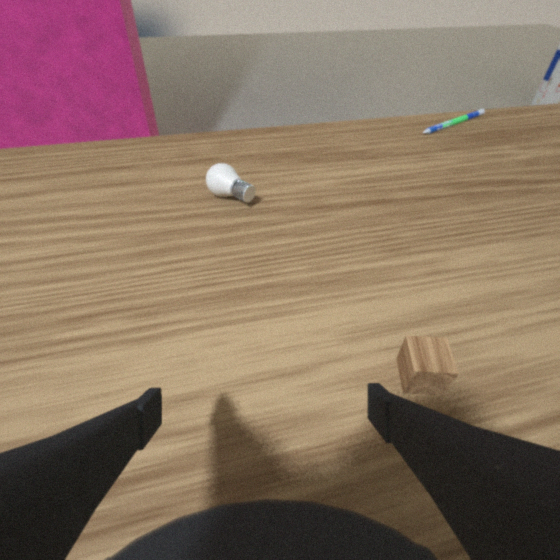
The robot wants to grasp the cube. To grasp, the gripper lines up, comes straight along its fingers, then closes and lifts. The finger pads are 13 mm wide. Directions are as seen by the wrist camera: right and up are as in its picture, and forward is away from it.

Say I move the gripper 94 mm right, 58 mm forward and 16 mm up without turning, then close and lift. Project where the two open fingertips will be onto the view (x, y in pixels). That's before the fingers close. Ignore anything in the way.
(358, 344) and (505, 341)

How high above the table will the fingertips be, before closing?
24 mm

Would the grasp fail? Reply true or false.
false
